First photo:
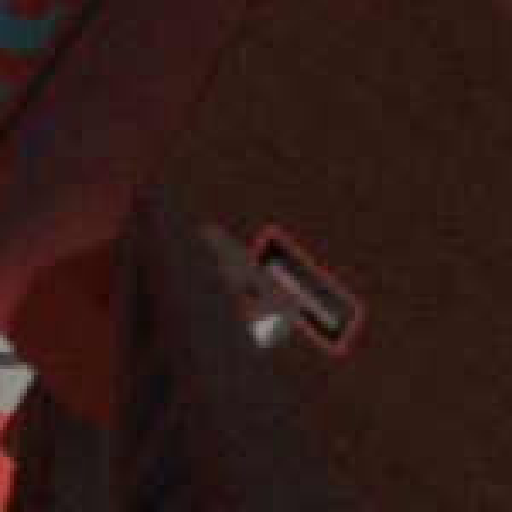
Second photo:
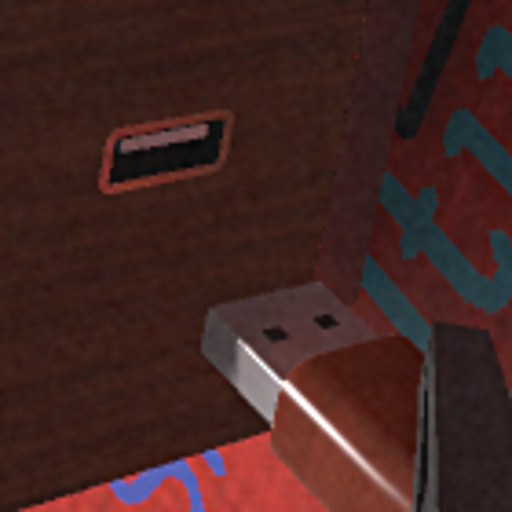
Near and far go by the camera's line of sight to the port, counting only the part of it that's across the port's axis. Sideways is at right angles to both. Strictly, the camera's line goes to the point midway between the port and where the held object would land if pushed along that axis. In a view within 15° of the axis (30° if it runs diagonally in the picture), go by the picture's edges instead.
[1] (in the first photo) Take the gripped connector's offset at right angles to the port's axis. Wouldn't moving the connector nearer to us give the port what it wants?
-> No
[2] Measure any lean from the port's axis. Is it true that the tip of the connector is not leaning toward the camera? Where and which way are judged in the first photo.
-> Yes
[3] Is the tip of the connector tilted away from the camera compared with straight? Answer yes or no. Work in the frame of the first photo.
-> yes
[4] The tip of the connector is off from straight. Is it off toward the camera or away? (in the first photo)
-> away
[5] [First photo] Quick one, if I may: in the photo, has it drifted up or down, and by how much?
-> Up, 2.5 mm
